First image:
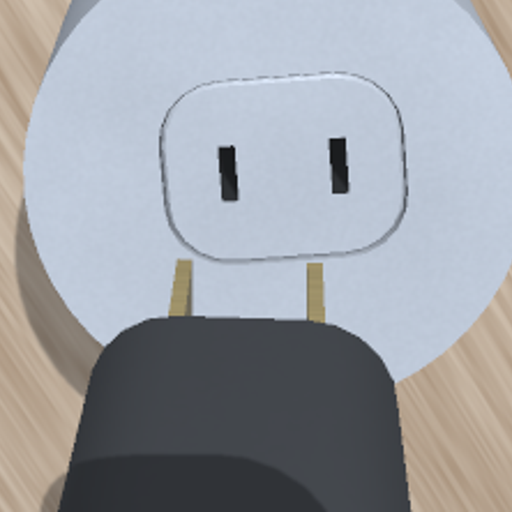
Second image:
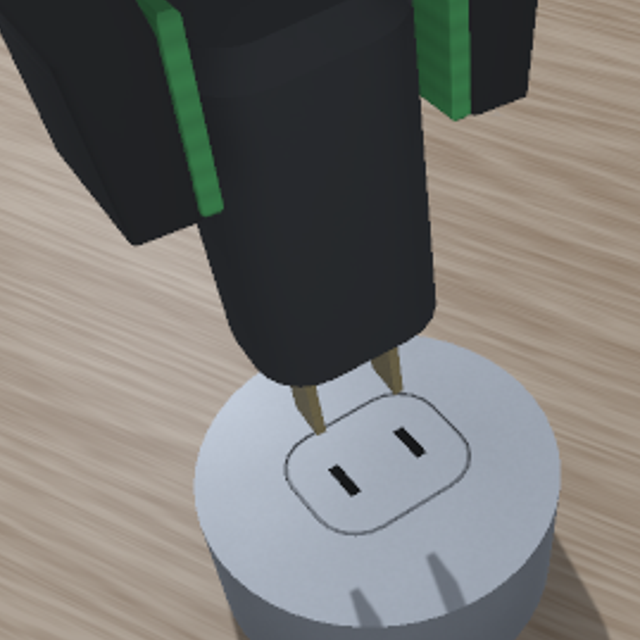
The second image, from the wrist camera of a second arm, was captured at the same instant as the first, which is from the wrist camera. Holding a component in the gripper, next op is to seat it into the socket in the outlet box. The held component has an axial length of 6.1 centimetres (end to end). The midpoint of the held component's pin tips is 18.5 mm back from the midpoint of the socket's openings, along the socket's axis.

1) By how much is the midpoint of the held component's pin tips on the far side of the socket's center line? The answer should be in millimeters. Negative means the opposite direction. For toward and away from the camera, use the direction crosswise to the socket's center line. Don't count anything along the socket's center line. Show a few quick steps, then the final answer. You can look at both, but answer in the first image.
The first image: leading end at [249, 288], socket at [283, 169]
The second image: leading end at [350, 400], socket at [377, 461]
Let g be the gap along the axis, d the offset away from the first image's camera, and s the offset to the right in the first image
s ≈ -4.2 mm
In the first image it looks 10.4 mm out along the axis: 0.5 g + 0.86 d + 0.03 s = 10.4
In the second image it looks 8.9 mm out along the axis: 0.62 g - 0.69 d + 0.38 s = 8.9
Solving: g = 18.5 mm, d = 1.5 mm
Final answer: 1.5

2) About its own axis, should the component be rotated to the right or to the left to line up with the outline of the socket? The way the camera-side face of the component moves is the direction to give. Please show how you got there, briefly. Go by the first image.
Across its leading end, its midline runs from [177, 286] to [322, 290]
Matched to the socket, that would run from [178, 291] to [322, 285]
So it's rolled about 4° to the right
Final answer: Left

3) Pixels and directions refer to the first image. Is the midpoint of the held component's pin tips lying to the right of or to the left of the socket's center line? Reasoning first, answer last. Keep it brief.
Leading end at [249, 288], socket at [283, 169]
Gap along the axis ≈ 18.5 mm
Pushed straight in, it lands at [247, 182]
Its miss has a component of 37.1 px to the left
Scale that way ≈ 8.73 px/mm
Offset = 37.1 / 8.73 = 4.2 mm
Final answer: Left

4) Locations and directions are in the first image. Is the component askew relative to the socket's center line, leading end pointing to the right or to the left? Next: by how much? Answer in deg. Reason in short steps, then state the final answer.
Leading end at [249, 288]
20 mm back along its center line: [241, 451]
If it were straight, that would be at [254, 451]
The difference has a component of 13.0 px to the left
At about 12.42 px/mm, that's 13.0 / 12.42 = 1.0 mm
Its rear end leans asin(1.0 / 20) = 3° that way, so its leading end points to the right
Final answer: Right, 3 deg

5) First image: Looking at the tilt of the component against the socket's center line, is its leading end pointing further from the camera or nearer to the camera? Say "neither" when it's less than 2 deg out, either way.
neither
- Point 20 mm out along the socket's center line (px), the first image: [293, 283]
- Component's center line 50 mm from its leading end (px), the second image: [288, 86]
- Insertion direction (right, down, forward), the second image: [0.04, 0.52, 0.86]
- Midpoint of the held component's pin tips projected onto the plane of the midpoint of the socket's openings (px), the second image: [359, 479]

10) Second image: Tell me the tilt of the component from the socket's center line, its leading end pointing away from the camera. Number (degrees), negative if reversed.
1

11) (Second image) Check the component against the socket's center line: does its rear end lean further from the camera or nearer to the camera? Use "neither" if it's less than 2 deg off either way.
neither
